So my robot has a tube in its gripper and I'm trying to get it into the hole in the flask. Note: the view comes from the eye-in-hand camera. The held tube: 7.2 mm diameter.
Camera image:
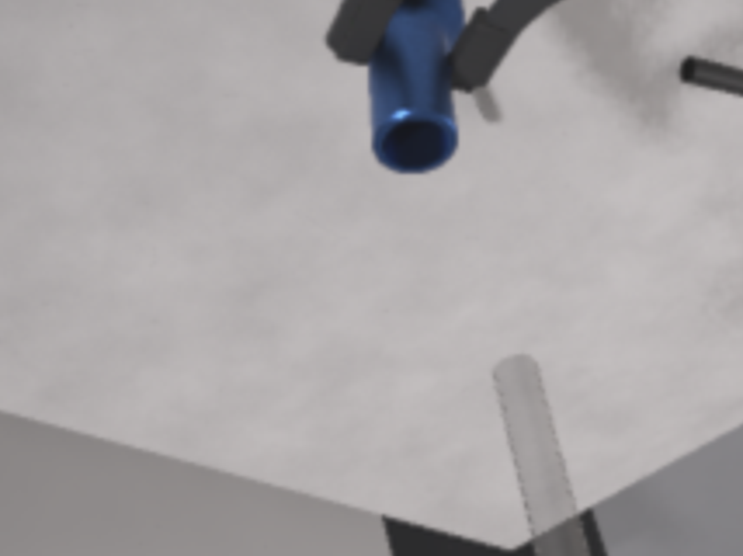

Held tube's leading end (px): (514, 369)
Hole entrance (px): (415, 144)
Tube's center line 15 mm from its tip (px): (535, 450)
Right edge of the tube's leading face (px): (537, 364)
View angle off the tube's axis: 54°
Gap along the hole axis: 52.4 mm
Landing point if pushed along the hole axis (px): (477, 143)
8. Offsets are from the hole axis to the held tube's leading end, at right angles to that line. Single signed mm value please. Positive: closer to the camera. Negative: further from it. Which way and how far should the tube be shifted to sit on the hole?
2.0
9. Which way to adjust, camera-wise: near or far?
Near.
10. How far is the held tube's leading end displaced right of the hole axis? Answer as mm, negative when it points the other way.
11.1
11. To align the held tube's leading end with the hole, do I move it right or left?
Left
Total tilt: 4°
